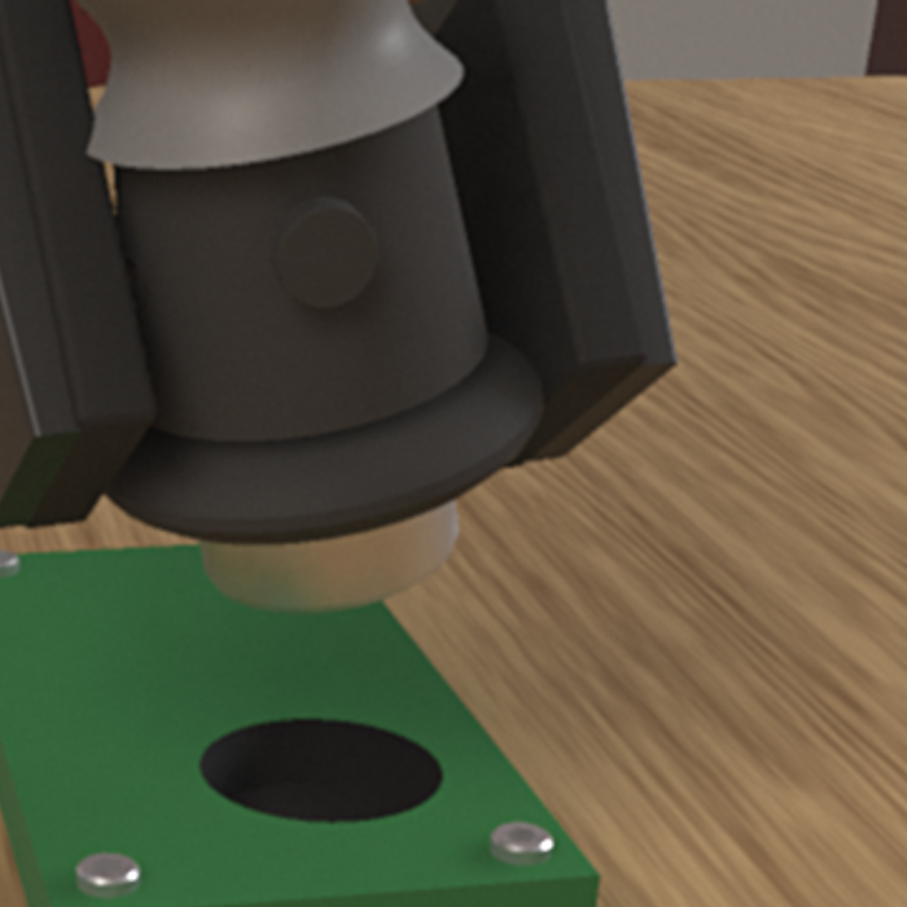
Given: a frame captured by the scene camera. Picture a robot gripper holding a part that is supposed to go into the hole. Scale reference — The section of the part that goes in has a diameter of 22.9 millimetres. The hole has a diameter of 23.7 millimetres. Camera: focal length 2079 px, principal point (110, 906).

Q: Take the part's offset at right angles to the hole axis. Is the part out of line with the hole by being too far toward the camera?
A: Yes

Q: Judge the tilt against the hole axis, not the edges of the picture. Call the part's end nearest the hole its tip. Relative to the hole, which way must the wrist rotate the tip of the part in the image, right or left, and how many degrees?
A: Left, 10.3 degrees

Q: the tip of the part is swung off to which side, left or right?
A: right

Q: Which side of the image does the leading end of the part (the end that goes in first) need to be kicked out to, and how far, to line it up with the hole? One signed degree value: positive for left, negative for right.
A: 10.3°

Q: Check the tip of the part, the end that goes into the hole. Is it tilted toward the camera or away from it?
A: Away from it

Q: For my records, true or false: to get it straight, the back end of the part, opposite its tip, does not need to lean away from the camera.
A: False

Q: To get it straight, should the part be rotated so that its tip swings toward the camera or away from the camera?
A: Toward the camera
